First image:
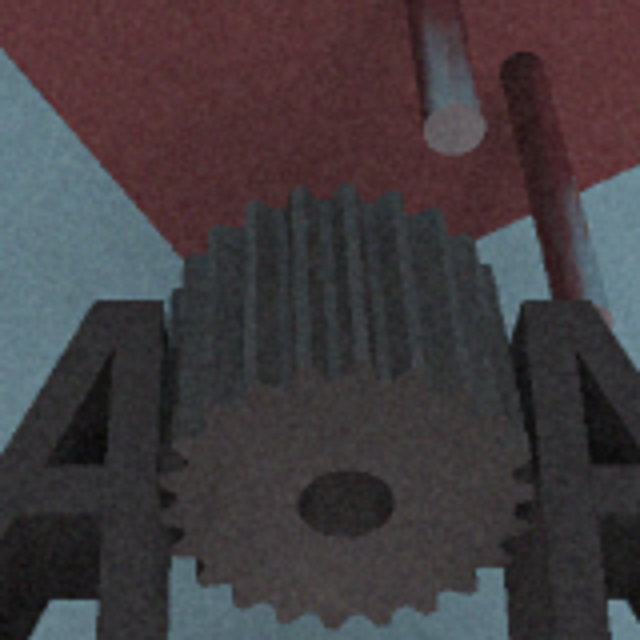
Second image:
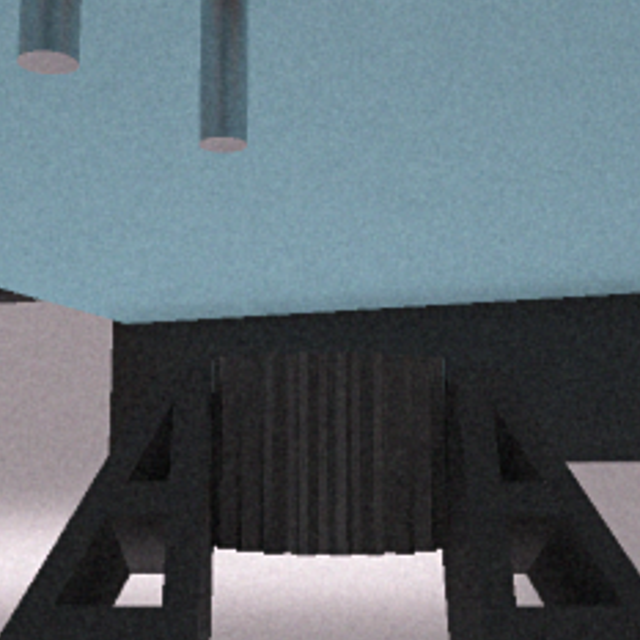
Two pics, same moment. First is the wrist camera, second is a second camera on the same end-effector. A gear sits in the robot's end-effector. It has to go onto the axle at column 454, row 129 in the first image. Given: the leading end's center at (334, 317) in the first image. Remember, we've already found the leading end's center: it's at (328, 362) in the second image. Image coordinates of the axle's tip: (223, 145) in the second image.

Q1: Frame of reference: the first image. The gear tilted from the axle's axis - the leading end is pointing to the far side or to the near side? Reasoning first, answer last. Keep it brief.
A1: If it were straight, the gear would be seen about 42° from end-on
It's seen about 40° from end-on
Its tail end leans 42 - 40 = 2° to the near side, so its leading end points to the far side
So: far side
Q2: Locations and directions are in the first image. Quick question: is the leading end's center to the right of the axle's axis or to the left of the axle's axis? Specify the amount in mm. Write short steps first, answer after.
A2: Leading end at (334, 317), axle at (454, 129)
Gap along the axis ≈ 24.4 mm
Pushed straight on, it lands at (324, 132)
Its miss has a component of 129.4 px left
Scale that way ≈ 11.3 px/mm
Offset = 129.4 / 11.3 = 11.5 mm
So: 11.5 mm left
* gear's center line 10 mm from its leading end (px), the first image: (340, 409)
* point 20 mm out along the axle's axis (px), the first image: (480, 276)
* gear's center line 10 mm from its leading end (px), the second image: (328, 457)
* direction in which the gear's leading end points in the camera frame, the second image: [0.00, -0.99, 0.16]
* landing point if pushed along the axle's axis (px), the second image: (326, 144)
